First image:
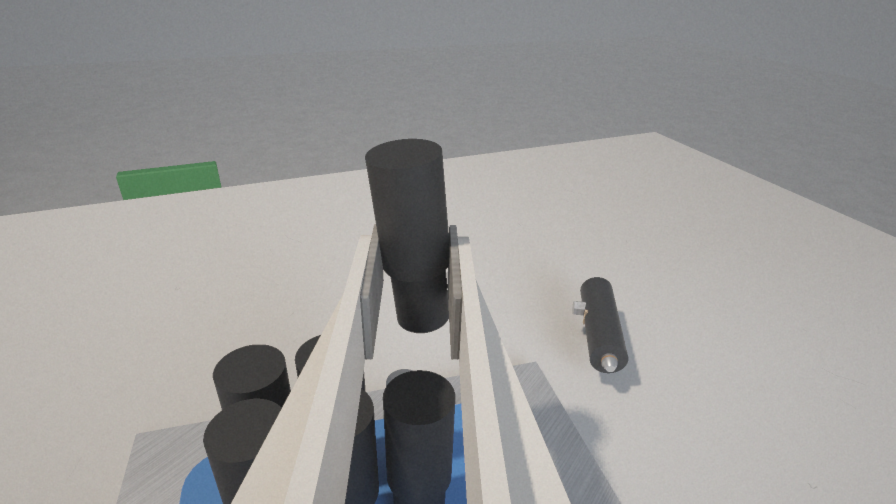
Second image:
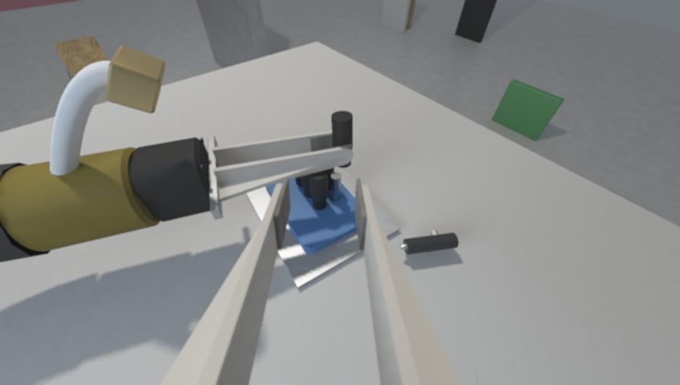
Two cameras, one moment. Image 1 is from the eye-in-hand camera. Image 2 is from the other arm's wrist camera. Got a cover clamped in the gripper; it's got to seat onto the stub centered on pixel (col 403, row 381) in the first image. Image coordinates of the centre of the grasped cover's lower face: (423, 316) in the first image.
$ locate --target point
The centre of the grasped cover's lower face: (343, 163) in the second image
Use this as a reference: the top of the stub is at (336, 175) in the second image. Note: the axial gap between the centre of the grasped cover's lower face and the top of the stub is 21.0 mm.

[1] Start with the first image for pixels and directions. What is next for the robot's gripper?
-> Tilt the cover's top 6 deg right, pivoting on its bottom. Shift the cover 0.60 cm left and 0.52 cm towards the camera. Then push it straight on.
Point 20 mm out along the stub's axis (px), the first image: (402, 330)
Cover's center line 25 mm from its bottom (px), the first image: (414, 244)
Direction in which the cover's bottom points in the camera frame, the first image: [0.07, 0.84, 0.54]
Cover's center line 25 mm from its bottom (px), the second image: (342, 141)
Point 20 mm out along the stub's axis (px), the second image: (336, 161)
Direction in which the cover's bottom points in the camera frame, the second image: [0.04, 0.73, 0.69]
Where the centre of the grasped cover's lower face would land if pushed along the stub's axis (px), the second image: (342, 178)
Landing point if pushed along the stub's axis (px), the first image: (423, 369)
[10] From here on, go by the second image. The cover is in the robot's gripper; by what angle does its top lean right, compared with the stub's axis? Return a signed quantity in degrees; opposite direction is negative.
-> -3
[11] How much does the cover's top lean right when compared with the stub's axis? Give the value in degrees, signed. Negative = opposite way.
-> -3
